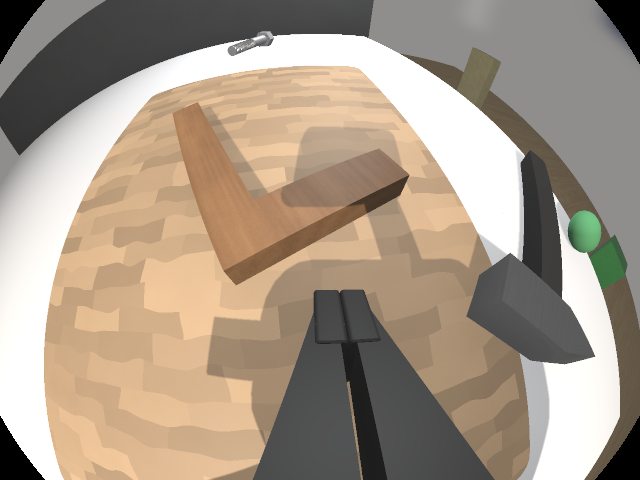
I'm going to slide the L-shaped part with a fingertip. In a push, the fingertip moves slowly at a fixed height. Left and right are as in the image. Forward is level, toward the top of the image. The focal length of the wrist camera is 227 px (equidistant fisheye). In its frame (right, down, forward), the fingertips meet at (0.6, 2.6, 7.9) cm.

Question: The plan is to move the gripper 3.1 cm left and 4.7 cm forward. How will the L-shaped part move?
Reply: It slides along with almost no turn.
